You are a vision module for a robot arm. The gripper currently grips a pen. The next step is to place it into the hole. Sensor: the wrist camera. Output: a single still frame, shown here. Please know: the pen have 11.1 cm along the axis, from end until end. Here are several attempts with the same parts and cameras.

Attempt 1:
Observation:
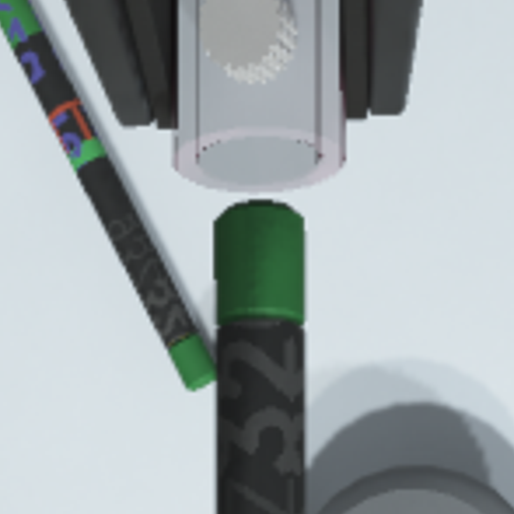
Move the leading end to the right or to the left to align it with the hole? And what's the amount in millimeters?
0.0 mm

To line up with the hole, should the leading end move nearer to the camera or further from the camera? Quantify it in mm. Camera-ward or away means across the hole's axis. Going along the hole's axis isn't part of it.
0.0 mm

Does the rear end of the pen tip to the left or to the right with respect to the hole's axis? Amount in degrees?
0°

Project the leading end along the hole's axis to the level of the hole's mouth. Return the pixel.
(258, 161)

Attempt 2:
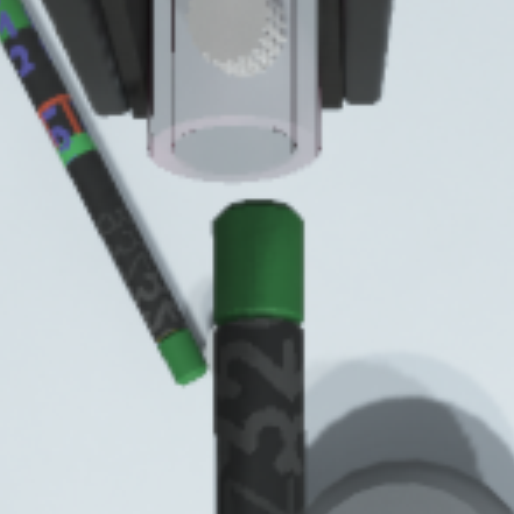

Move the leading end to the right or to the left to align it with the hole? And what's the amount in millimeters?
Left, 2.1 mm

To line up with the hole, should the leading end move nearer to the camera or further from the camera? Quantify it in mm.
Nearer, 0.1 mm

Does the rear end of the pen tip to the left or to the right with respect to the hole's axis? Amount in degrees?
0°

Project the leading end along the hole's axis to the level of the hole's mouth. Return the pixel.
(257, 150)

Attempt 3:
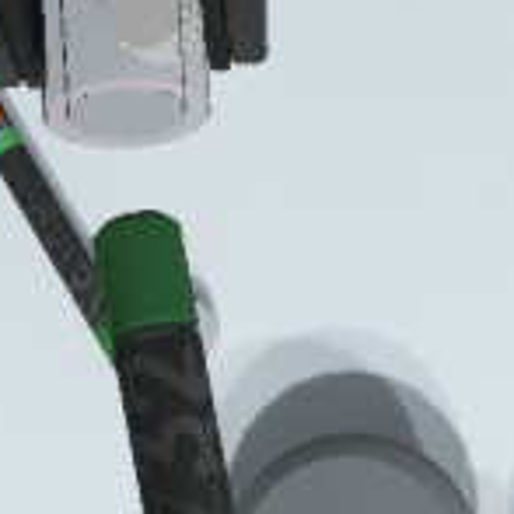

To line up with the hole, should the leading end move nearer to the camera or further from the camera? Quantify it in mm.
Further, 4.0 mm

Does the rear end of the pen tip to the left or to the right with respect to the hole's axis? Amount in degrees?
Right, 7°

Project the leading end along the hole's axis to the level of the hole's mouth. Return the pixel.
(126, 97)

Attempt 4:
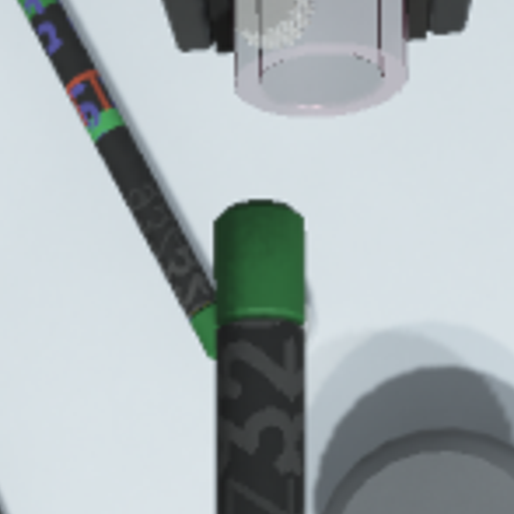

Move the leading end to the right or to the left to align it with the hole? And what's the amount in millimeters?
Right, 6.0 mm

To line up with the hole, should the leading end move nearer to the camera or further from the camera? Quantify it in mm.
Further, 0.4 mm

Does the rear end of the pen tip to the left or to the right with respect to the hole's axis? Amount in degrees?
Left, 1°

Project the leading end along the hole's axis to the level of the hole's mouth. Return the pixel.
(256, 83)

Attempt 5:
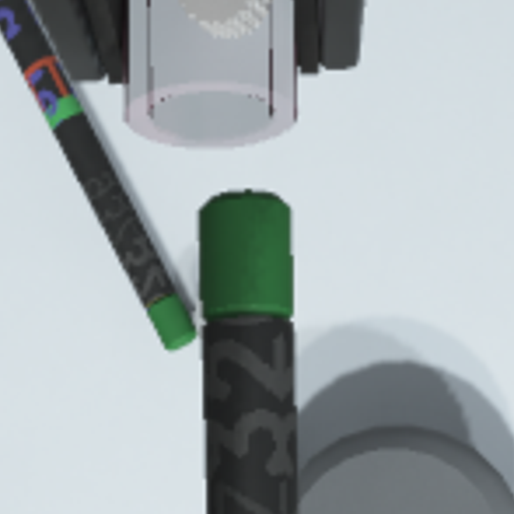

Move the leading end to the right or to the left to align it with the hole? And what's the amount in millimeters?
Left, 3.0 mm

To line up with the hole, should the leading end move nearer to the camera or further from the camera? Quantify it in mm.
Further, 4.2 mm

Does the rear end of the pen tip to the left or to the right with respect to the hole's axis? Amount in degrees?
Right, 1°

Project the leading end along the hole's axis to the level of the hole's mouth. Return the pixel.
(243, 98)
